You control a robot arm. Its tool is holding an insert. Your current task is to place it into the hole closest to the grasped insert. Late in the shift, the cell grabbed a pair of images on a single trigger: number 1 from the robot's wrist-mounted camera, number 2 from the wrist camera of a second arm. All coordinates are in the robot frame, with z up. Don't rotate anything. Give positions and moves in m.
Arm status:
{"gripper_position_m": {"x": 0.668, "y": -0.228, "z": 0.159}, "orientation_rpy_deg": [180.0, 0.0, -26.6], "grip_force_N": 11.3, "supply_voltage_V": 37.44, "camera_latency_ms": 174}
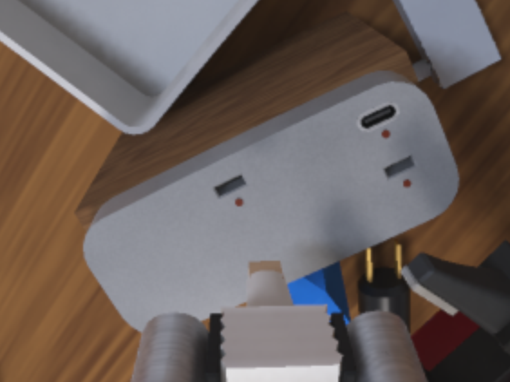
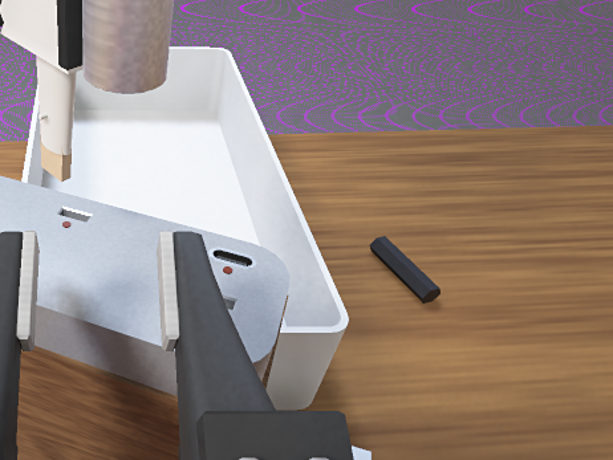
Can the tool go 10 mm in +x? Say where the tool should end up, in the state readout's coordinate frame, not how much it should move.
{"x": 0.678, "y": -0.228, "z": 0.159}
